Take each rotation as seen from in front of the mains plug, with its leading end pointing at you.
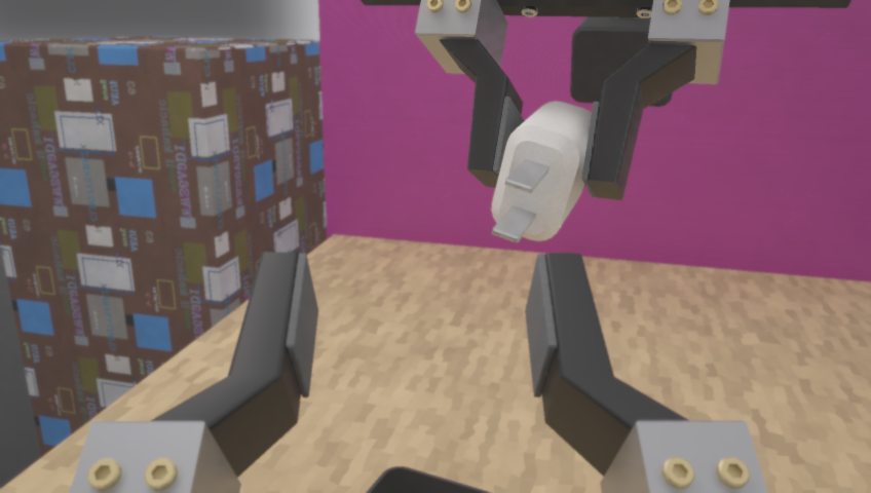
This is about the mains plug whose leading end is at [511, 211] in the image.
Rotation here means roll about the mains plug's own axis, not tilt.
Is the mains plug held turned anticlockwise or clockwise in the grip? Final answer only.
Clockwise
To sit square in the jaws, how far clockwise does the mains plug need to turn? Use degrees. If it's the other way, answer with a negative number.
-13
